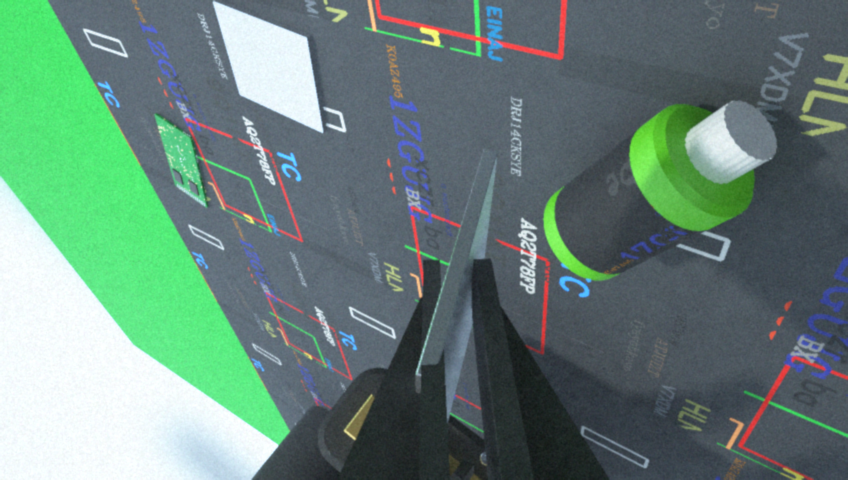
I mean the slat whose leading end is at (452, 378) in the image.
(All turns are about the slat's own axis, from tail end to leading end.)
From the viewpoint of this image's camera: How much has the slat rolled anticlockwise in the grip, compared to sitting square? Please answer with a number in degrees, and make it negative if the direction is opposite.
-15.1
